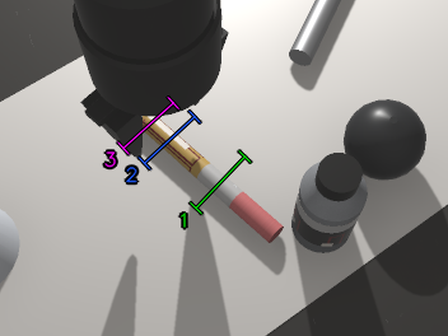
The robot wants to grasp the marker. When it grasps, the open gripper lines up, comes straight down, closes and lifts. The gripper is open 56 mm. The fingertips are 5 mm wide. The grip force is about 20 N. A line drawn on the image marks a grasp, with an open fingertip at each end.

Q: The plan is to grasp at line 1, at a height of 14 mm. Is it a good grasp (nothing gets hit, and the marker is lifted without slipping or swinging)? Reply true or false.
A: false
